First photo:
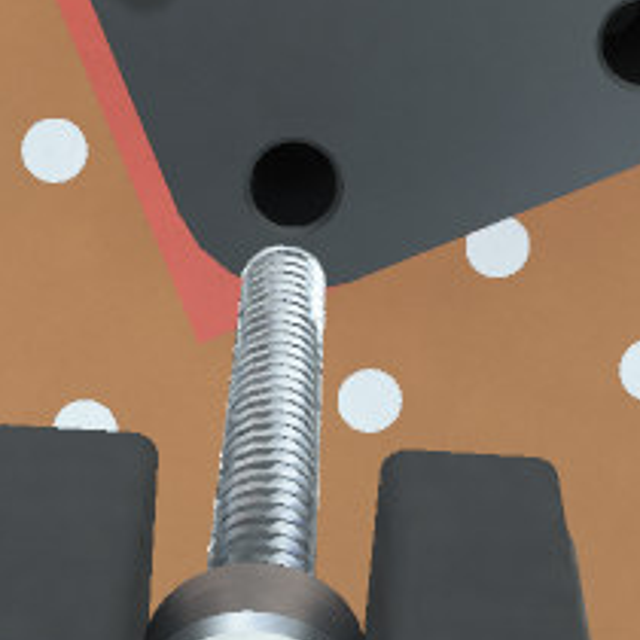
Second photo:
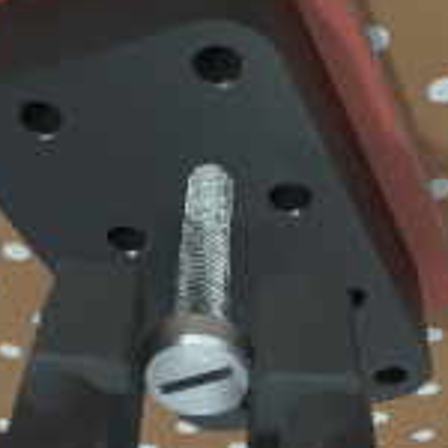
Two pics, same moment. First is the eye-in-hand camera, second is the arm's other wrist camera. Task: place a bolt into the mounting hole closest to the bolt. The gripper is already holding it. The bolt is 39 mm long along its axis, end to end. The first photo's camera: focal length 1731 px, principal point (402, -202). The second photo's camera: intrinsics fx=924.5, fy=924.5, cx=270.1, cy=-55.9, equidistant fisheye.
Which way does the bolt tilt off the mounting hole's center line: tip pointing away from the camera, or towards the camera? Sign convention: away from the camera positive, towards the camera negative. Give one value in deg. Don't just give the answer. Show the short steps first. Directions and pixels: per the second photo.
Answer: If it were straight, the bolt would be seen about 46° from end-on
It's seen about 32° from end-on
Its back end leans 46 - 32 = 14° towards the camera, so its tip points away from the camera
So: 14

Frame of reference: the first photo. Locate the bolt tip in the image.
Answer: (284, 279)

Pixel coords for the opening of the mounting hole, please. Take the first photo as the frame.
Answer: (293, 186)

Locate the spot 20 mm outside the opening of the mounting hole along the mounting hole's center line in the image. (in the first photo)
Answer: (285, 260)

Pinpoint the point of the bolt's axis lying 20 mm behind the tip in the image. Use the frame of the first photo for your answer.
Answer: (269, 466)

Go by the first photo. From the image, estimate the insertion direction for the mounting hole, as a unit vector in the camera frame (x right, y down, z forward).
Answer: [-0.03, -0.04, 1.00]

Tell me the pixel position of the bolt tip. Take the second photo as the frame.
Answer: (210, 182)

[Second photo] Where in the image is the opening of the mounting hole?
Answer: (217, 67)

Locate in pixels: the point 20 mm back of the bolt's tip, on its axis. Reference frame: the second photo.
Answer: (203, 271)

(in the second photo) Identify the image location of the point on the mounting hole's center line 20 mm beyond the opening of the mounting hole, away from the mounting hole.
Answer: (212, 156)

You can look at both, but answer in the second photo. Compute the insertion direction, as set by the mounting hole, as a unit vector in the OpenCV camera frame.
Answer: [-0.01, -0.51, 0.86]

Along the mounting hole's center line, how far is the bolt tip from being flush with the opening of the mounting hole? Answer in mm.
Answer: 24.8 mm

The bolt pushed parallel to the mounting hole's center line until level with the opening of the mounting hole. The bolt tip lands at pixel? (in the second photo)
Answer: (217, 68)

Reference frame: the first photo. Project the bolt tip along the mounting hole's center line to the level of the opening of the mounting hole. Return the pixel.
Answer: (294, 184)
